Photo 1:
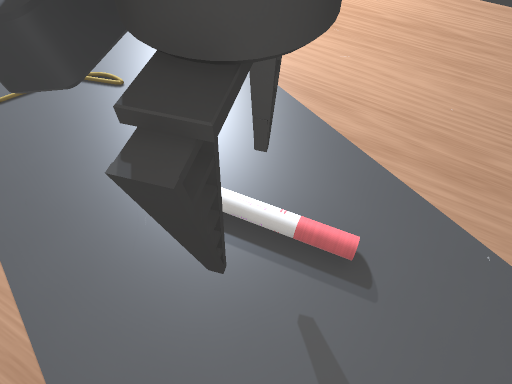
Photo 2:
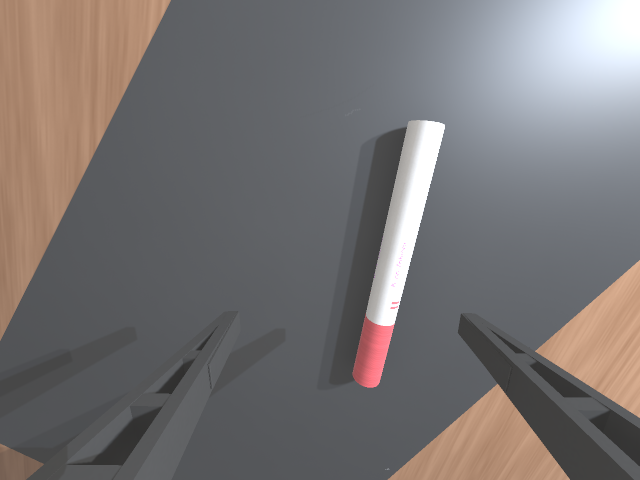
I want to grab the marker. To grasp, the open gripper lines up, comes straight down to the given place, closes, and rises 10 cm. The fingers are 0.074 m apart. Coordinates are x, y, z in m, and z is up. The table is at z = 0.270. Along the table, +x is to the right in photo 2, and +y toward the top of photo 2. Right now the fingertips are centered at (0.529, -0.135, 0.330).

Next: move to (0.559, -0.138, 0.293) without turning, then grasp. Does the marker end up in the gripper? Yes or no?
No

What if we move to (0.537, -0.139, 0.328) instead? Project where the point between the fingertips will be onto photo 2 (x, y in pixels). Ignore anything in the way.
(372, 326)

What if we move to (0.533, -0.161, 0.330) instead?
(359, 383)

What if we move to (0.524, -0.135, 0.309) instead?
(331, 293)

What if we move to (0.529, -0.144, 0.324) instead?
(347, 332)
